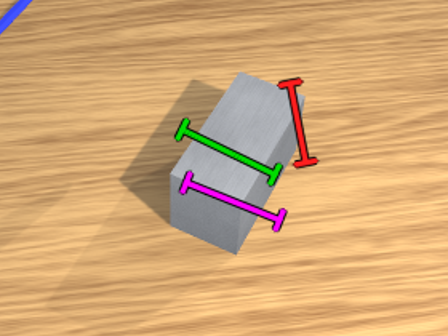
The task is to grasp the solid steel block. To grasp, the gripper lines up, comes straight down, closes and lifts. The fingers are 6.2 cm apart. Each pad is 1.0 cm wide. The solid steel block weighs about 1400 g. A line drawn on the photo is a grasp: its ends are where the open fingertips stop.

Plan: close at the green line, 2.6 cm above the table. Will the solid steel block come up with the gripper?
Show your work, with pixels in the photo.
Open fingertips: [182, 129] and [274, 174]
Way in: clear.
The fingers overlap it by 2.2 cm from their tips.
Width at the pads: 4.2 cm
Once gripped, the pads press on it head-on.
Weight: about 1400 g
Center of mass: [238, 160], 0.2 cm horizontally from the middle of where it's gripped
The pads can hold that.
Answer: Yes
